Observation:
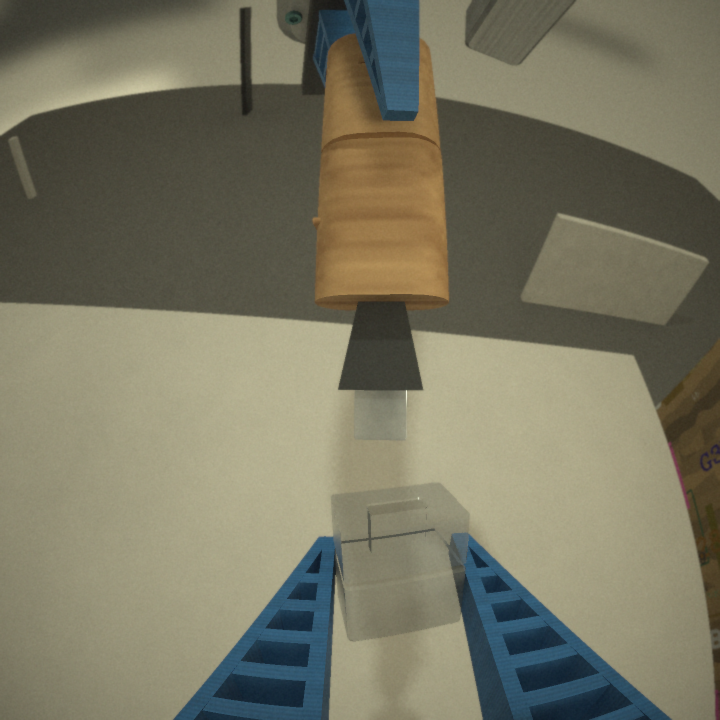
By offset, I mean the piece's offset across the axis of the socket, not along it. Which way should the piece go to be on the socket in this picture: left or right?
right

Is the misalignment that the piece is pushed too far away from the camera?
Yes

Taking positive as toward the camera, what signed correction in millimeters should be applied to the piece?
+4 mm

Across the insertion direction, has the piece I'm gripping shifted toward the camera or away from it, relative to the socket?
It has shifted away from the camera.

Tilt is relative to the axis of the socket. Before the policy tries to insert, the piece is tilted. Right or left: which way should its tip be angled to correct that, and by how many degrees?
Right, 1.9 degrees

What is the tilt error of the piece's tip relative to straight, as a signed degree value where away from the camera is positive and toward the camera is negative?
-10.1°
